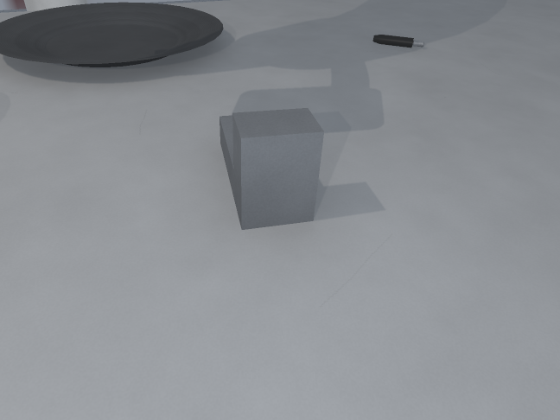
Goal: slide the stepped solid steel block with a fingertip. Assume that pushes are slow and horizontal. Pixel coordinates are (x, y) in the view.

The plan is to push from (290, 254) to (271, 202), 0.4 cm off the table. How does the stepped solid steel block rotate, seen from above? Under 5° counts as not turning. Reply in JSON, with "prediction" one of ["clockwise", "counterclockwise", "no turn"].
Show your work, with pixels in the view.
In the view, it goes mostly up.
The center of mass is at (265, 159). Projected to the push's height, it's at (264, 180).
The push's line passes through the center of mass.
Pushing up, through the center of mass, slides it with almost no turn.
Answer: {"prediction": "no turn"}
